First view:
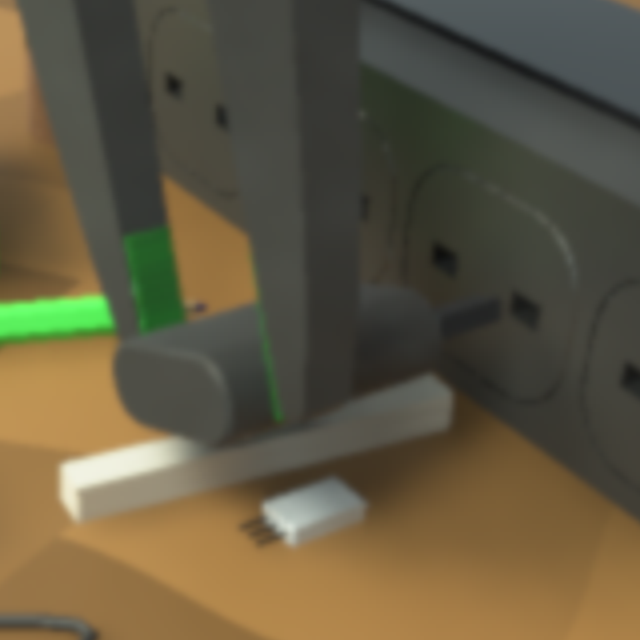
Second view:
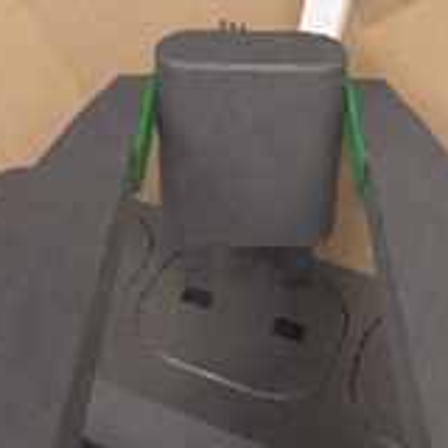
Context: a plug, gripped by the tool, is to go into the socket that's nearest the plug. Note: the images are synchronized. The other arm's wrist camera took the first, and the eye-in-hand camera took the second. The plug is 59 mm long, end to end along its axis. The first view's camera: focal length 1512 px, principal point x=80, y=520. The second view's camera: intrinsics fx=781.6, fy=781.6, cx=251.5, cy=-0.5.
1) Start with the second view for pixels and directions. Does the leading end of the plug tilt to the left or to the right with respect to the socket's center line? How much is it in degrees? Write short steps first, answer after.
Leading end at x=247, y=282
50 mm back along its center line: x=250, y=88
If it were straight, that would be at x=262, y=89
The difference has a component of 11.5 px to the left
At about 5.14 px/mm, that's 11.5 / 5.14 = 2.2 mm
Its tail end leans asin(2.2 / 50) = 3° that way, so its leading end points to the right
Final answer: Right, 3°
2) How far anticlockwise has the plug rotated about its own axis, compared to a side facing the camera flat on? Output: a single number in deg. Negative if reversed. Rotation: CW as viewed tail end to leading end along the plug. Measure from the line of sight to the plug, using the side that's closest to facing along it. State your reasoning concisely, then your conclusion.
Across its leading end, its midline runs from x=183, y=281 to x=310, y=283
Square to the camera, that would run from x=183, y=281 to x=310, y=283
So it's rolled about 0°
Final answer: 0
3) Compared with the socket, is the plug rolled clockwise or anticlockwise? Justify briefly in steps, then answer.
Across its leading end, its midline runs from x=183, y=281 to x=310, y=283
Matched to the socket, that would run from x=189, y=264 to x=307, y=301
So it's rolled about 21° anticlockwise
Final answer: Anticlockwise
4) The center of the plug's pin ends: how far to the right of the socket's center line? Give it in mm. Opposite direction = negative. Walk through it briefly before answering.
Leading end at x=247, y=282, socket at x=242, y=312
Gap along the axis ≈ 7.7 mm
Pushed straight in, it lands at x=245, y=308
Its miss has a component of 2.0 px to the right
Scale that way ≈ 4.45 px/mm
Offset = 2.0 / 4.45 = 0.4 mm
Final answer: +0.4
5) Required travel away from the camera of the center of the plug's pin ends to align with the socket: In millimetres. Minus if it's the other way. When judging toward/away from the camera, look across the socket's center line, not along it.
-1.4
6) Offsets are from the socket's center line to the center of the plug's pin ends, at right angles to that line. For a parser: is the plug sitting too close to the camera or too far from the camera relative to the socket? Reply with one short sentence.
It is too far from the camera.
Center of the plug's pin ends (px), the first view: x=447, y=302
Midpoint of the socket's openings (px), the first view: x=483, y=284
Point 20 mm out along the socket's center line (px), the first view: x=392, y=312
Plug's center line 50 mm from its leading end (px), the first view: x=212, y=378
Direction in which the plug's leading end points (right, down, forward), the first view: [0.87, -0.31, 0.39]
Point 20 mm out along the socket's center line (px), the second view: x=247, y=243
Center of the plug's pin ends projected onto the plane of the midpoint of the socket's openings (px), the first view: x=482, y=291
